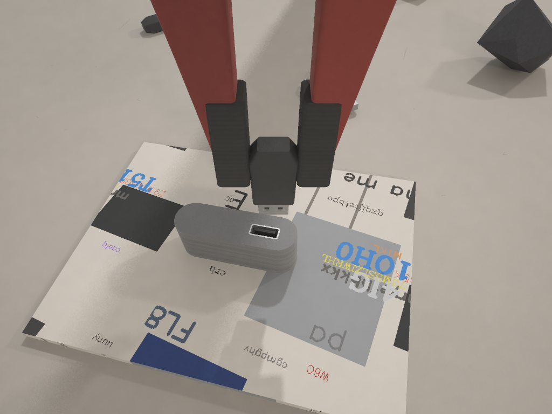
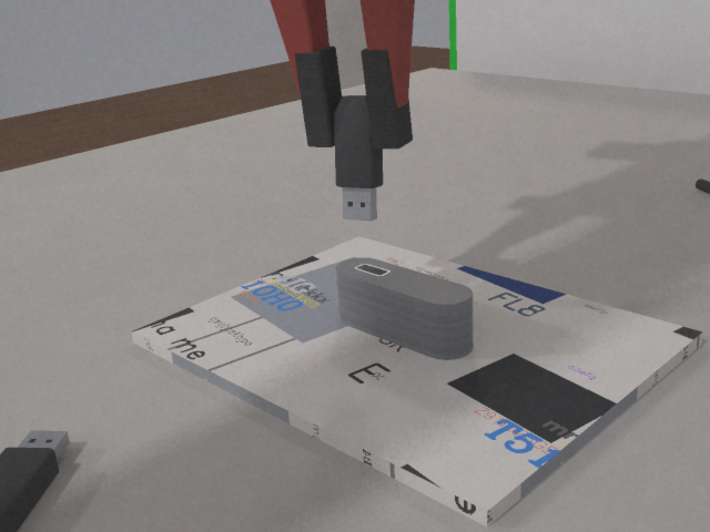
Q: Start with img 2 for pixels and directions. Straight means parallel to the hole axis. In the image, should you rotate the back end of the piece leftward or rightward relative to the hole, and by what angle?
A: Leftward, 3°

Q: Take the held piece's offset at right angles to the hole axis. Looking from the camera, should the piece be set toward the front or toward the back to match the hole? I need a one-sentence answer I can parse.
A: It should be set toward the front.

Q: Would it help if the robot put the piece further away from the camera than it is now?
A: No

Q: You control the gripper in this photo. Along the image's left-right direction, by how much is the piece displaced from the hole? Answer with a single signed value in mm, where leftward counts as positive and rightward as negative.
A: +3.4 mm

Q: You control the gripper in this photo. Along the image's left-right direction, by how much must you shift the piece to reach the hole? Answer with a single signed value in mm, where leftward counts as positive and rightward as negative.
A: -3.4 mm

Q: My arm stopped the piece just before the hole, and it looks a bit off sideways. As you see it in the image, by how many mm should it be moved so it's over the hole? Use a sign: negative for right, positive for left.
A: -3.4 mm

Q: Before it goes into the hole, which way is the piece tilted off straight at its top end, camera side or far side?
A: Far side

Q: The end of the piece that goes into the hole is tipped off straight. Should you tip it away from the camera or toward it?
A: away

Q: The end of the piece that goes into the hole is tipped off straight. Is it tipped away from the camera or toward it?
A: toward
